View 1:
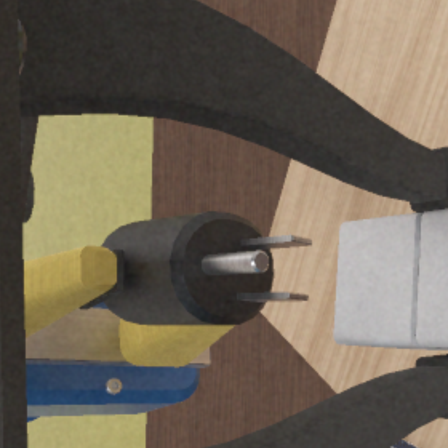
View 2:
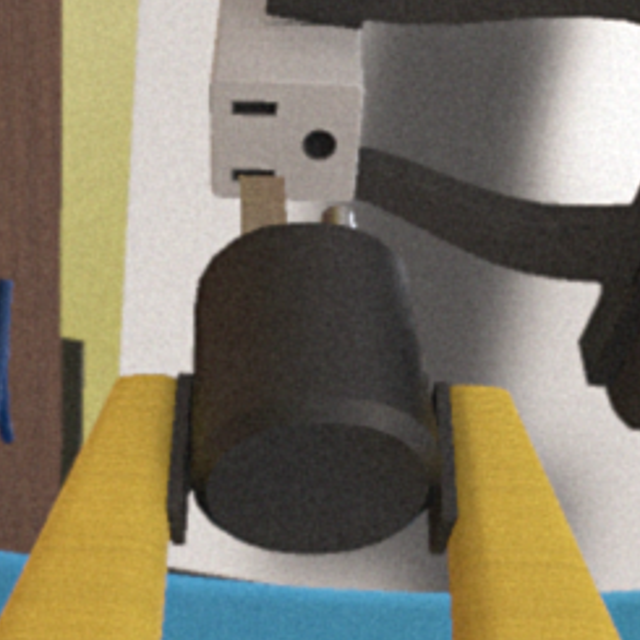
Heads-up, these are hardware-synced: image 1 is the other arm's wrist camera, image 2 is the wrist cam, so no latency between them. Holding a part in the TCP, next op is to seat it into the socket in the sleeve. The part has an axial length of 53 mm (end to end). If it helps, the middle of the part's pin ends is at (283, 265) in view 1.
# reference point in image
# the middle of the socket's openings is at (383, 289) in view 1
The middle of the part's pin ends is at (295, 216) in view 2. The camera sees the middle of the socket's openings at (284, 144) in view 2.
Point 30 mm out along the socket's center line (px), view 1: (286, 293)
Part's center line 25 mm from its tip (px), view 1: (212, 269)
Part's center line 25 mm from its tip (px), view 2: (304, 329)
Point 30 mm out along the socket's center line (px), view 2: (281, 253)
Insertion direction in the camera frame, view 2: [0.02, -0.74, 0.67]
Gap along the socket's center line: 29.4 mm
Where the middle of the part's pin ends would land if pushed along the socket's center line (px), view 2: (297, 111)
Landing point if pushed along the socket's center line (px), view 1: (378, 256)

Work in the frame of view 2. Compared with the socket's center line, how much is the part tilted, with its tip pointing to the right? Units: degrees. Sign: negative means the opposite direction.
-3

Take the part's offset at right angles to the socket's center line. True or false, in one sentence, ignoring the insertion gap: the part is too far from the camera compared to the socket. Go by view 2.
False, it is not too far from the camera.

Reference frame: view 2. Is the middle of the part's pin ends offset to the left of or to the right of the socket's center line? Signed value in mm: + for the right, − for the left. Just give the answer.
+2.0
